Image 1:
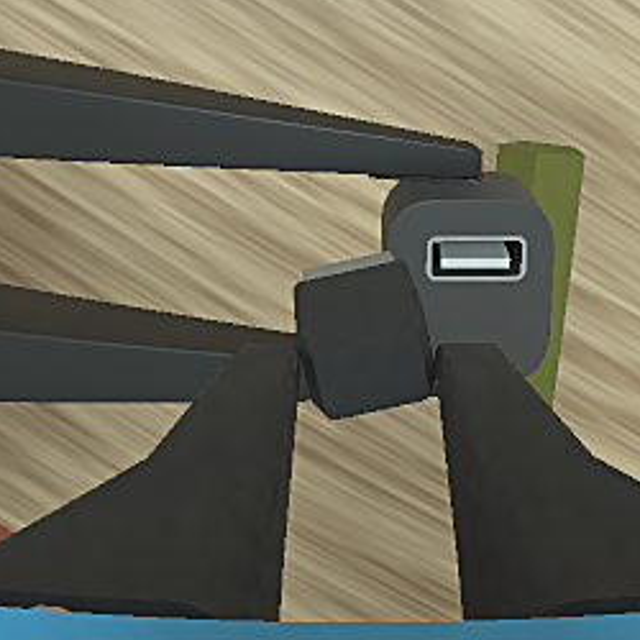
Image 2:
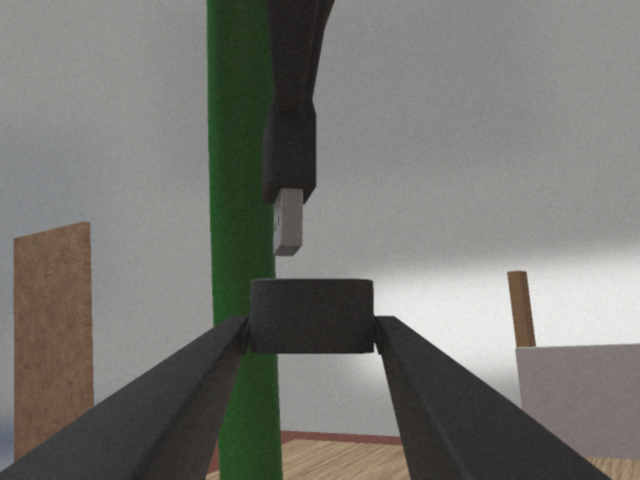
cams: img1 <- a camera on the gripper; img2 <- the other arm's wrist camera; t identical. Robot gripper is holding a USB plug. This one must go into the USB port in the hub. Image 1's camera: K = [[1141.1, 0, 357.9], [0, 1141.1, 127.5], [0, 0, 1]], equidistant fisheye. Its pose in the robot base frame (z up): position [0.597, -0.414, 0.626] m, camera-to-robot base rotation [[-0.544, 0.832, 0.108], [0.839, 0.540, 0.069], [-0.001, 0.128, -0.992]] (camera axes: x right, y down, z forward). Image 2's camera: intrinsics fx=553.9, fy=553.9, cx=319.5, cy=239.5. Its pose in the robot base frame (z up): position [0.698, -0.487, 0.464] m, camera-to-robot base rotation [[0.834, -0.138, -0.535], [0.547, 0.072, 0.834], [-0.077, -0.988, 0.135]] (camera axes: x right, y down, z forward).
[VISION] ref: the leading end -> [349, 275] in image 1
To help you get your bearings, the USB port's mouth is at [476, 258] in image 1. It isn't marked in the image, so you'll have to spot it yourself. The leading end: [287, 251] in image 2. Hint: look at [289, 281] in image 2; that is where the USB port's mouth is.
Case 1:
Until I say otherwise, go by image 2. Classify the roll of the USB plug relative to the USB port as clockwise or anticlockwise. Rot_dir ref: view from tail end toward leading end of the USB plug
anticlockwise

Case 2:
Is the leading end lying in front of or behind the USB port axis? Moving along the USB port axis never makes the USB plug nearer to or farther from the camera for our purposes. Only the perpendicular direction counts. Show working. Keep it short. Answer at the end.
Image 2: leading end at [287, 251], USB port at [289, 281]
Image 1: leading end at [349, 275], USB port at [476, 258]
Let g be the gap along the axis, d the offset away from image 2's camera, and s the offset to the right in image 2
s ≈ -0.6 mm
In image 2 it looks 6.3 mm out along the axis: 1.0 g - 0.06 d = 6.3
In image 1 it looks -16.8 mm across the axis (right is positive): 0.97 d - 0.25 s = -16.8
Solving: g = 5.3 mm, d = -17.5 mm
=> in front

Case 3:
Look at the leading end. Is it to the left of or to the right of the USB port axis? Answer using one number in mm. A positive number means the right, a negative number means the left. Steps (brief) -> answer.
Leading end at [287, 251], USB port at [289, 281]
Gap along the axis ≈ 5.3 mm
Pushed straight in, it lands at [287, 276]
Its miss has a component of 2.7 px to the left
Scale that way ≈ 4.5 px/mm
Offset = 2.7 / 4.5 = 0.6 mm
=> -0.6

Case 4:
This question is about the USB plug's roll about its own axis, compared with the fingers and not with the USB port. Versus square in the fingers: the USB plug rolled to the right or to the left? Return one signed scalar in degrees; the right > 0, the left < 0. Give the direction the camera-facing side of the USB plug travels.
+12

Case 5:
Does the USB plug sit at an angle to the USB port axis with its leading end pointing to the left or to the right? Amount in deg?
0°

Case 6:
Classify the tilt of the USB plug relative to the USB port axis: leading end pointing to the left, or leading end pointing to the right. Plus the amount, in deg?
0°

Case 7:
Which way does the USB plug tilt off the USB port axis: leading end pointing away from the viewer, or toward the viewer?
toward

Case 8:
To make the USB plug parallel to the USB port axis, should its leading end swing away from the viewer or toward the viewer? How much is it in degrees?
away, 4°
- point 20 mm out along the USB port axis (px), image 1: [492, 310]
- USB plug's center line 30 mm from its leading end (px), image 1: [369, 363]
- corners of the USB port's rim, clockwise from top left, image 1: [431, 241], [522, 240], [521, 275], [430, 276]
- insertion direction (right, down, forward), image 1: [0.00, -0.21, 0.98]
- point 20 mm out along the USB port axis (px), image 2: [290, 199]
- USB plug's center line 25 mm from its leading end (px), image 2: [288, 138]
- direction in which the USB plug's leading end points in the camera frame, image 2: [0.00, 0.98, -0.21]
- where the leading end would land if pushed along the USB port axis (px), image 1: [350, 262]
